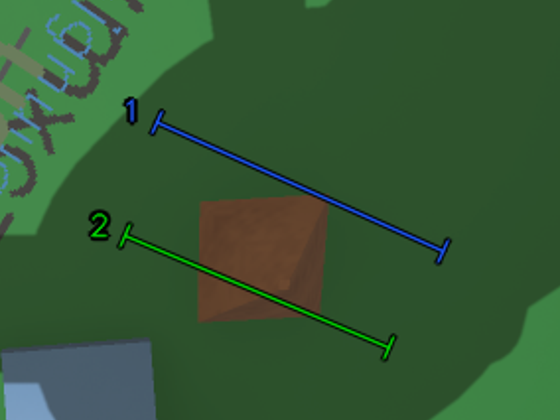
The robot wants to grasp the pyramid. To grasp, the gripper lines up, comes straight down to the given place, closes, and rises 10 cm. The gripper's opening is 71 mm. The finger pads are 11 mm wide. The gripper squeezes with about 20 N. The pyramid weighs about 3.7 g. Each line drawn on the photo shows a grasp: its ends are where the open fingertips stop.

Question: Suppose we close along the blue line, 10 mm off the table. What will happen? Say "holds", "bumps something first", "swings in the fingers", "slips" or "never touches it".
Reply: never touches it
